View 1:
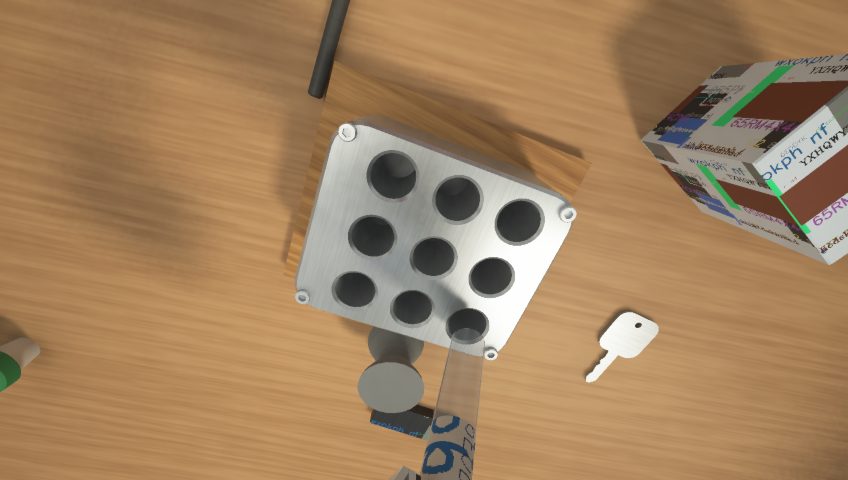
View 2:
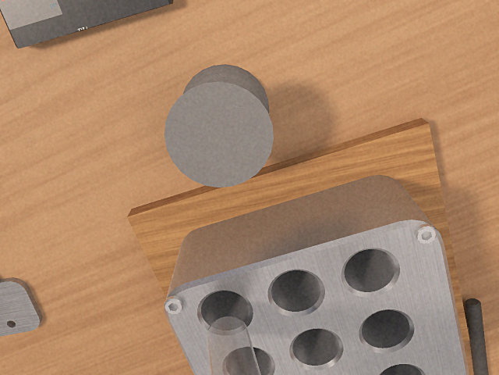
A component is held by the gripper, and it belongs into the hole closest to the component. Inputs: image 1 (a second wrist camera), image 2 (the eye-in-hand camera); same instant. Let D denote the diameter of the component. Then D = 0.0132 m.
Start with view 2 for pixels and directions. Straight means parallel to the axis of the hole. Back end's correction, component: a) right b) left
b
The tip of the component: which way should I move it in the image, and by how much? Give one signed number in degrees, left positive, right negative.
-8.4°
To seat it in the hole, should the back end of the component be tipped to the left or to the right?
left
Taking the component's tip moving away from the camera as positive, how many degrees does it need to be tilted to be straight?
-9.6°
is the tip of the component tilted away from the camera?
yes
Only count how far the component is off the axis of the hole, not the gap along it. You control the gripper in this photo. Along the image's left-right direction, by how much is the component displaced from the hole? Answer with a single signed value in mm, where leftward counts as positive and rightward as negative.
-1 mm
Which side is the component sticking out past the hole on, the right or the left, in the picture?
right
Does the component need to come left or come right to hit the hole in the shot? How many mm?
Left, 1 mm
